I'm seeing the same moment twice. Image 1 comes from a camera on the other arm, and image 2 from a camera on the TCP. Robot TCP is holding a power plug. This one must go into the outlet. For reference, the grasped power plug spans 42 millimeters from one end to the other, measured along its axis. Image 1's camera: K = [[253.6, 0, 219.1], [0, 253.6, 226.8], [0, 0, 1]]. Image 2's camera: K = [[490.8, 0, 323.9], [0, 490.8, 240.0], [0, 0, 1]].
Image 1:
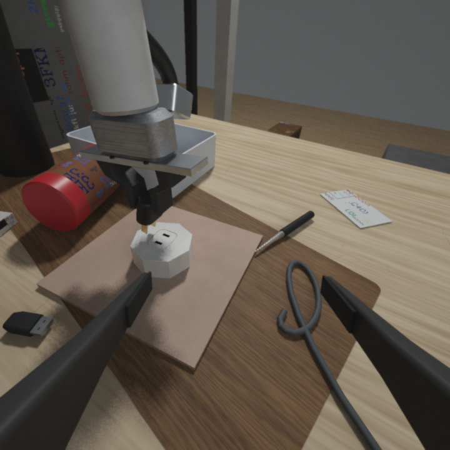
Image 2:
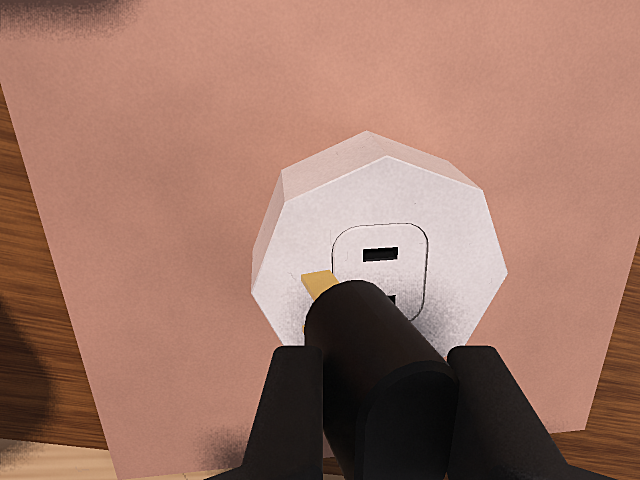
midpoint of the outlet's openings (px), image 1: (162, 239)
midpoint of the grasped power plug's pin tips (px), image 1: (148, 228)
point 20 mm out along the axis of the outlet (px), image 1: (160, 223)
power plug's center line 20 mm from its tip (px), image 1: (150, 214)
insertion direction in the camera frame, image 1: [-0.05, 0.78, 0.63]
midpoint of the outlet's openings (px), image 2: (379, 278)
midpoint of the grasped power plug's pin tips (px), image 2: (315, 300)
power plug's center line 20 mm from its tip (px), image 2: (350, 355)
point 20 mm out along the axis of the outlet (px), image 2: (401, 330)
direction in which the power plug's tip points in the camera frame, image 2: [-0.34, -0.40, 0.85]
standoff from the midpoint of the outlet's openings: 6.9 mm
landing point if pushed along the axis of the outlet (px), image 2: (312, 283)
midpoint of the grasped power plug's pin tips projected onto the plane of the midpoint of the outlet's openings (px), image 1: (149, 234)
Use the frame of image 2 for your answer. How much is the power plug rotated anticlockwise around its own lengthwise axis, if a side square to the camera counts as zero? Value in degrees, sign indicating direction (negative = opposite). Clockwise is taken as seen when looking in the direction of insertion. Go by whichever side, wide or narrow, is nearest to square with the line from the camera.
-27
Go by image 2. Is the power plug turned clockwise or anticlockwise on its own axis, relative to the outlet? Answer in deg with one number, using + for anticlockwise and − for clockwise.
-1
